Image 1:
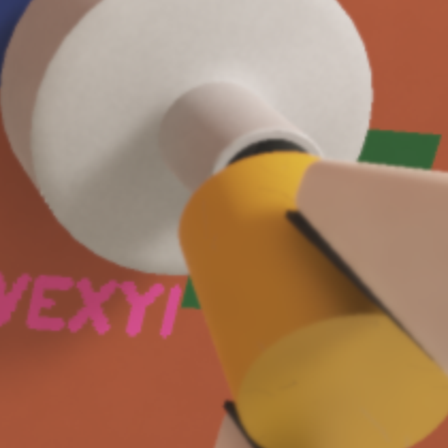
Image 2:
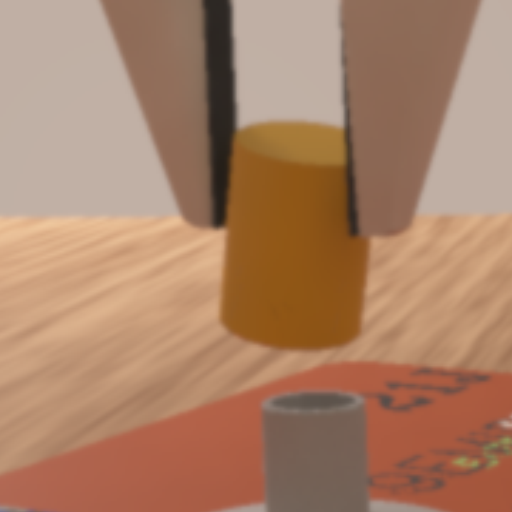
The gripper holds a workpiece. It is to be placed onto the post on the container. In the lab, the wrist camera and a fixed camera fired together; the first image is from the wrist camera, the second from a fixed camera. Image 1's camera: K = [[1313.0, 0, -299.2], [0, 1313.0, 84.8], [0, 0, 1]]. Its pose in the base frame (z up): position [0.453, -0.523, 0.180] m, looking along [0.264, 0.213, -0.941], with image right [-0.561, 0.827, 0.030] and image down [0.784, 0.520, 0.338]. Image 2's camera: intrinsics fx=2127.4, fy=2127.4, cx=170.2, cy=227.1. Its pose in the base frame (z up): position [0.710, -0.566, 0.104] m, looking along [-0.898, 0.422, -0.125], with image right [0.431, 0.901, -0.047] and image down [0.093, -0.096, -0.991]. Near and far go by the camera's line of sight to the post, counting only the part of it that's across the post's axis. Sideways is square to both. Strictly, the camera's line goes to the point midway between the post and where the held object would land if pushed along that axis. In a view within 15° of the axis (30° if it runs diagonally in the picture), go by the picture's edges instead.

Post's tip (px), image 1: [267, 184]
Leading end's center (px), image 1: [269, 223]
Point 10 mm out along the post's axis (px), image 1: [307, 222]
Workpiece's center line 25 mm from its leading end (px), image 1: [346, 393]
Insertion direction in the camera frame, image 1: [-0.03, -0.34, 0.94]
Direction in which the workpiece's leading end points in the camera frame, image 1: [0.09, -0.53, 0.85]
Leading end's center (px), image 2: [289, 324]
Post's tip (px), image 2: [313, 401]
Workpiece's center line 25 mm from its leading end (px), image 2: [308, 142]
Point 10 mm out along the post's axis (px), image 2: [310, 327]
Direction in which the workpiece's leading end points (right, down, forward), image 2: [-0.08, 0.94, 0.33]
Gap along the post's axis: 11 mm
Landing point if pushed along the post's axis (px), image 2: [293, 408]
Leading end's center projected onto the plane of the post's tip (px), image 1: [226, 180]

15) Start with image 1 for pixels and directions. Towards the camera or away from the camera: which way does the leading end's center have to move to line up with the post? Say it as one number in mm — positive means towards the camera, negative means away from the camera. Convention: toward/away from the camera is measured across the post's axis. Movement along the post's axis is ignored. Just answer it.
-4

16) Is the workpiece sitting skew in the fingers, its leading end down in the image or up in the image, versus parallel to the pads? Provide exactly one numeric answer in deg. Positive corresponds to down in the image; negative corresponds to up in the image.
-13

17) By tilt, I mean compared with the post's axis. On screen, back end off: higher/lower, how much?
Lower, 13°
